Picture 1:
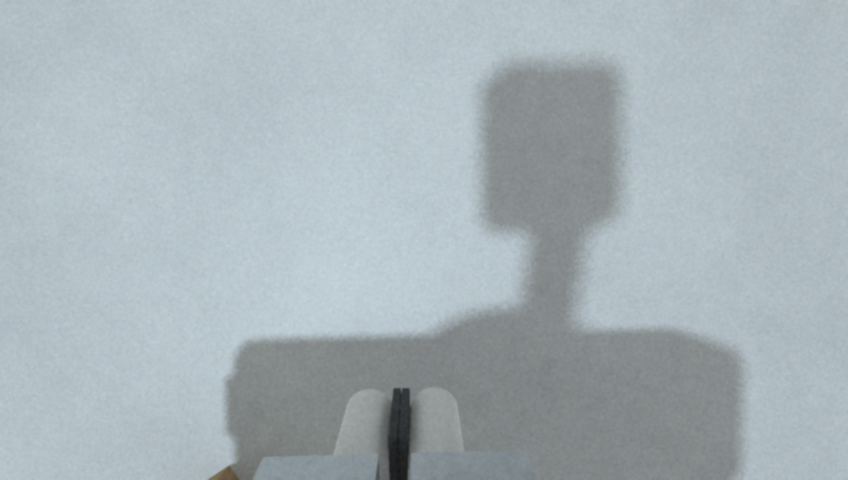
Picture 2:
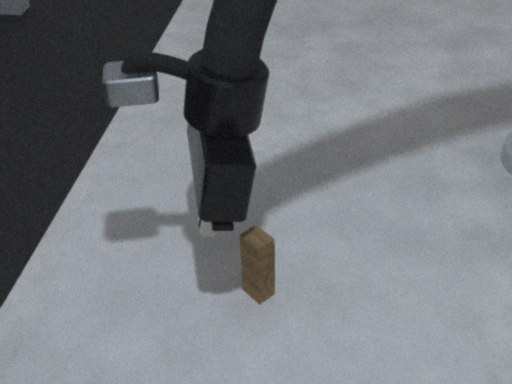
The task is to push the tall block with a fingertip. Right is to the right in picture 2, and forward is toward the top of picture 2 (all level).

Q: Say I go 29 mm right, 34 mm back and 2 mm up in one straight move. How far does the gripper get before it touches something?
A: About 30 mm
